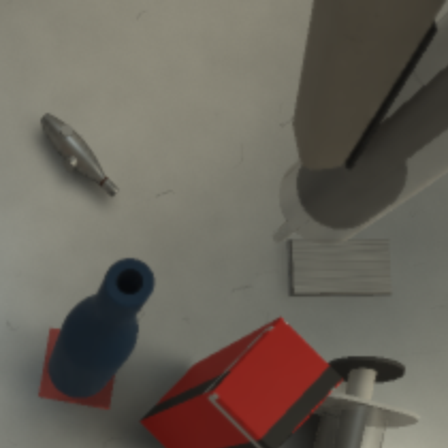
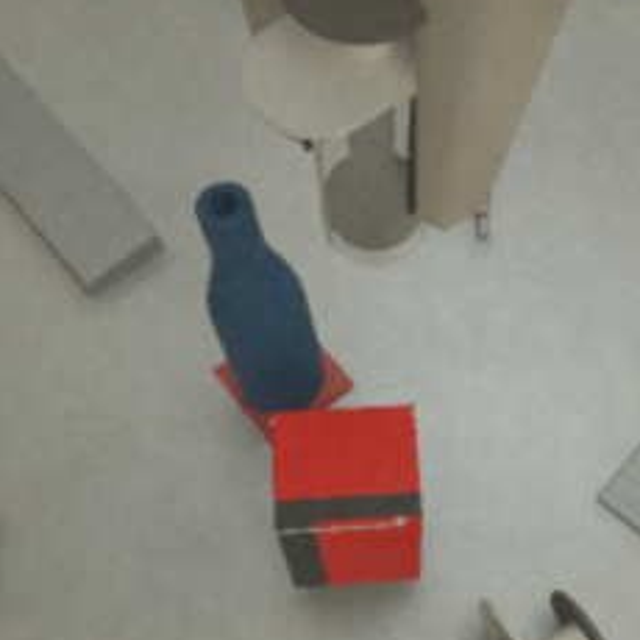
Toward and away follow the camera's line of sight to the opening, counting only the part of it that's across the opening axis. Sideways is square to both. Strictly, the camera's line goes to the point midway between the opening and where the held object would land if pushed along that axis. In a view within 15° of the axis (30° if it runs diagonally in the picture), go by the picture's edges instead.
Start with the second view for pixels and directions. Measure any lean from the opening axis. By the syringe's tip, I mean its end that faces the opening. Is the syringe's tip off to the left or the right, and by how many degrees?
The left, 2.7°
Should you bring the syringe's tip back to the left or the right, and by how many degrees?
The right, 2.7°
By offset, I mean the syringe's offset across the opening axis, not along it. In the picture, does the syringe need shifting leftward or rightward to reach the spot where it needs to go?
It needs shifting leftward.
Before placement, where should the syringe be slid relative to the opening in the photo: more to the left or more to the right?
It should be slid more to the left.
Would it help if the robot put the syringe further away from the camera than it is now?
Yes
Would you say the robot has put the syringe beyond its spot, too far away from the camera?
No
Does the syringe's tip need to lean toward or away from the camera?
It needs to lean toward the camera.
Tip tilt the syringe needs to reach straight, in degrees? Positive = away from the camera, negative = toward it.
-5.1°
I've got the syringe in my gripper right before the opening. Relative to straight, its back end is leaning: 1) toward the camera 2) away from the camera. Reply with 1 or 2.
1
